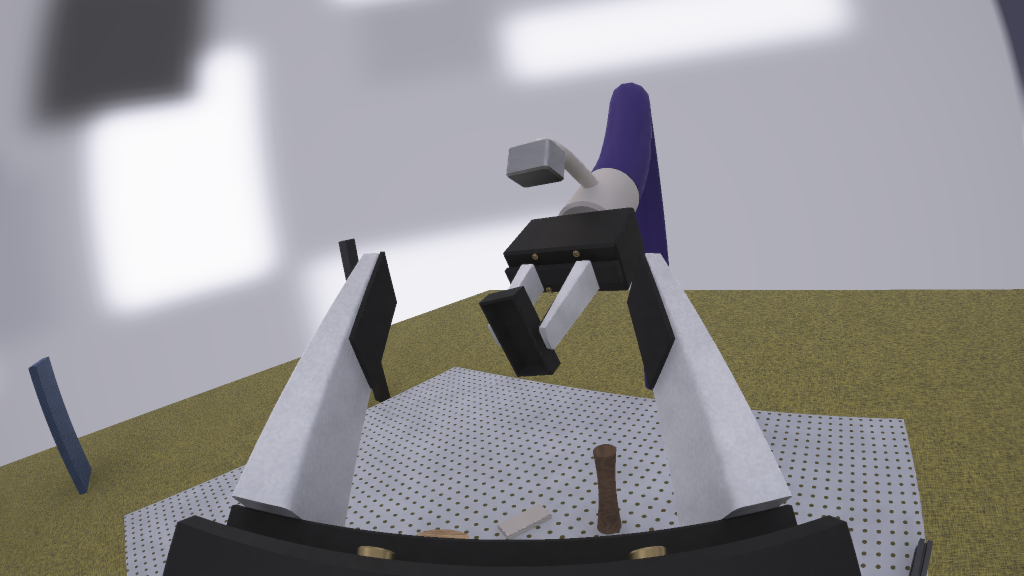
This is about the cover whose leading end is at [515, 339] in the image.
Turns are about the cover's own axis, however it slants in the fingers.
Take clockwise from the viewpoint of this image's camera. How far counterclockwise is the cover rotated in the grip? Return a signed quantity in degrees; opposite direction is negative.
10

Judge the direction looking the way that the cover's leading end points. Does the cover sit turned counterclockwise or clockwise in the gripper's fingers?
clockwise

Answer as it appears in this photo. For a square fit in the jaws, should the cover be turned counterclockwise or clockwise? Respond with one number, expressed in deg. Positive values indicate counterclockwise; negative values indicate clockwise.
-10
